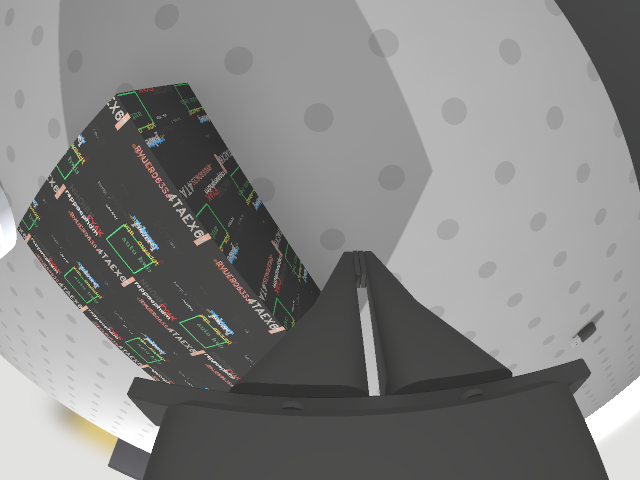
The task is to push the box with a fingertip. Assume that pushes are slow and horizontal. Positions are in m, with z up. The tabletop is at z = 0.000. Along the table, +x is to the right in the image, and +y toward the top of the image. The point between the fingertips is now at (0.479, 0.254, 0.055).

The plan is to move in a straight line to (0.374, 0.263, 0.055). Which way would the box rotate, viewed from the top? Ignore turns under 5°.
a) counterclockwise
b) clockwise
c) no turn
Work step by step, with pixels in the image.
The push goes from (357, 257) to (110, 233).
In the image, it goes mostly left.
The center of mass is at (192, 294). Projected to the push's height, it's at (176, 326).
The push's line passes above the center of mass.
Pushing left, above the center of mass, turns it counterclockwise.
Answer: a

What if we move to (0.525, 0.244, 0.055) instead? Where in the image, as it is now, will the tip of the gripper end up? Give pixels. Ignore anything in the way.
(462, 276)

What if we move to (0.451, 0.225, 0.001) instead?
(296, 246)

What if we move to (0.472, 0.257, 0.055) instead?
(337, 250)

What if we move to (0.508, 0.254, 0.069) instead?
(442, 279)

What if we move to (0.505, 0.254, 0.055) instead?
(424, 257)

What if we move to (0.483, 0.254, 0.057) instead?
(369, 260)
